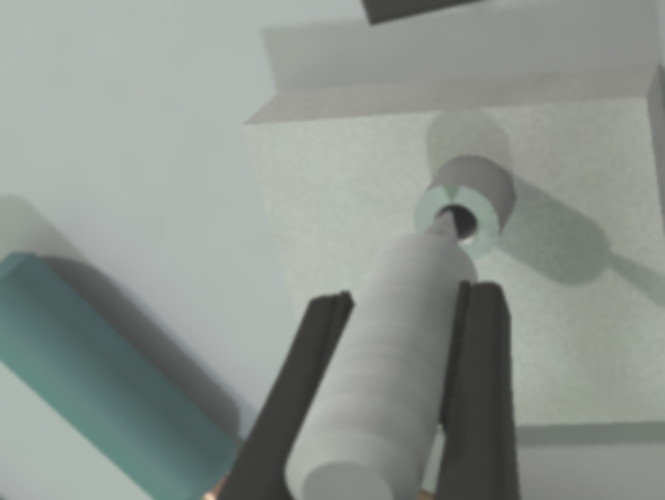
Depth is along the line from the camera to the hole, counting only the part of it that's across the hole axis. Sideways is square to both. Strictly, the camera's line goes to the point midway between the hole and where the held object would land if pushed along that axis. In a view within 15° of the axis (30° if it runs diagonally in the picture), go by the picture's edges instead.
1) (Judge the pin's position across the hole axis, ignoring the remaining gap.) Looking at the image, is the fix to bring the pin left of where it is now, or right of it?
The fix is to bring it right.
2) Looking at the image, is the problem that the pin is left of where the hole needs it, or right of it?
It's left of it.
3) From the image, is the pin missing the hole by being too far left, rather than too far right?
Yes
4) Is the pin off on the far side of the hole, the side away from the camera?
No
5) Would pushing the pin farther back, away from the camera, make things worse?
No
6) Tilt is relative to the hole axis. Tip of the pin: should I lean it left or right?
Right.
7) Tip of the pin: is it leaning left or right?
Left.
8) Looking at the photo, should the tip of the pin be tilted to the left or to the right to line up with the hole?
To the right.
